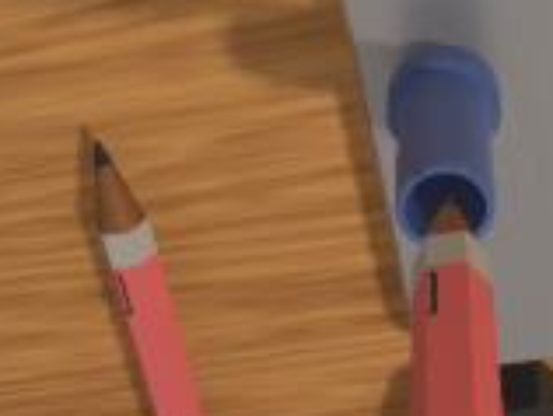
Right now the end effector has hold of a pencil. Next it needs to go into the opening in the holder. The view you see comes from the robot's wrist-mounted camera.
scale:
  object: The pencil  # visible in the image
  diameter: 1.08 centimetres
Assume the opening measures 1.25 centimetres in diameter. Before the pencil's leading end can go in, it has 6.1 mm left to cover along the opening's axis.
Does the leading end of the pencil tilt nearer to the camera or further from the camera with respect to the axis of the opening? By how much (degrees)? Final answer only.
0 degrees
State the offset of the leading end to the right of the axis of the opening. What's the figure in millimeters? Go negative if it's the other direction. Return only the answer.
0.5
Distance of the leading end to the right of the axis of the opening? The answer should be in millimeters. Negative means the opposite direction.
0.5
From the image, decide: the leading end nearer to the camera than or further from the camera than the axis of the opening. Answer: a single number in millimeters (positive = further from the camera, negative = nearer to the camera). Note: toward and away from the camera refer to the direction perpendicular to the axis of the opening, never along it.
-5.4
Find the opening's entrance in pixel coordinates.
(445, 209)
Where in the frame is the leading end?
(448, 199)
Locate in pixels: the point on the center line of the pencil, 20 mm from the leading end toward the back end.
(451, 275)
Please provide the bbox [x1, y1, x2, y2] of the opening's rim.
[404, 172, 486, 244]
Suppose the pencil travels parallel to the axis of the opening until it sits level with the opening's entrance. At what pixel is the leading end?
(448, 177)
